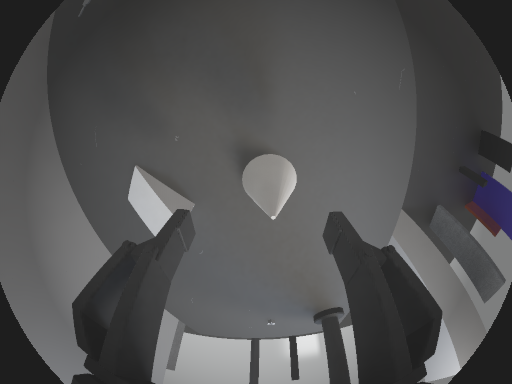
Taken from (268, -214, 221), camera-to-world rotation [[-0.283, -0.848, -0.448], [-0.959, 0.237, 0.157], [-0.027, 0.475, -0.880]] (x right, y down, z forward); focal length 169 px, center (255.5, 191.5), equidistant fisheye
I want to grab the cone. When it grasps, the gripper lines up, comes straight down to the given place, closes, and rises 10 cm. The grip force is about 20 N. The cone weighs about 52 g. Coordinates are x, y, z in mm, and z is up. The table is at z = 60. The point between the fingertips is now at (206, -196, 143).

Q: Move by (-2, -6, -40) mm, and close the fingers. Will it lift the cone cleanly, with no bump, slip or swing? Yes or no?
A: Yes
